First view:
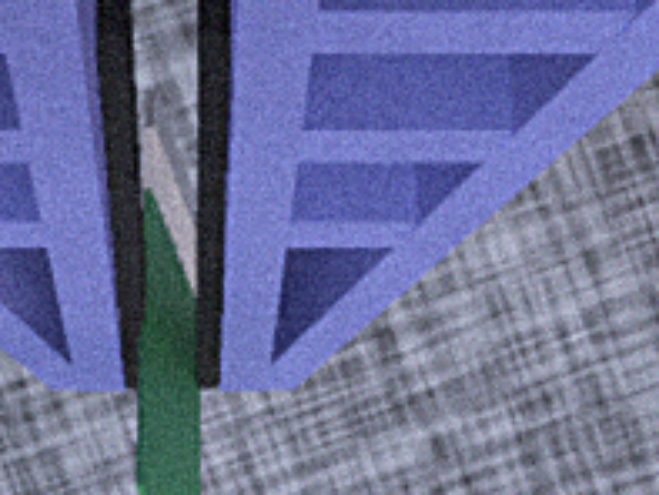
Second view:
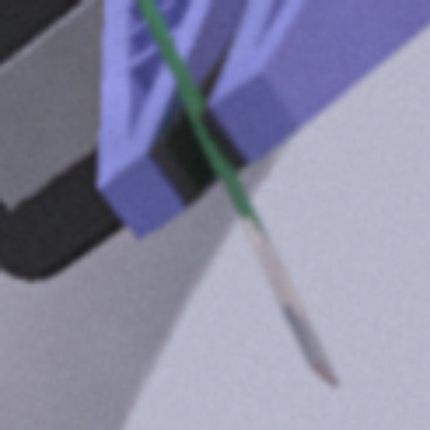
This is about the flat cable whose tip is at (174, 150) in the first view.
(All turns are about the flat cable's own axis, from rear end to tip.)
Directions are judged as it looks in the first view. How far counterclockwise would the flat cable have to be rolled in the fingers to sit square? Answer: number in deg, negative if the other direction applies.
-18
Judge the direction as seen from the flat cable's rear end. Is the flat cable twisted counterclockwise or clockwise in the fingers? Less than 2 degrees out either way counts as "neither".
Counterclockwise
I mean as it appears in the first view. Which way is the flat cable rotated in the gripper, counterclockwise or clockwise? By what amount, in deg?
Counterclockwise, 18 degrees
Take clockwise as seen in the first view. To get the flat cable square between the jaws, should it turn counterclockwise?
No
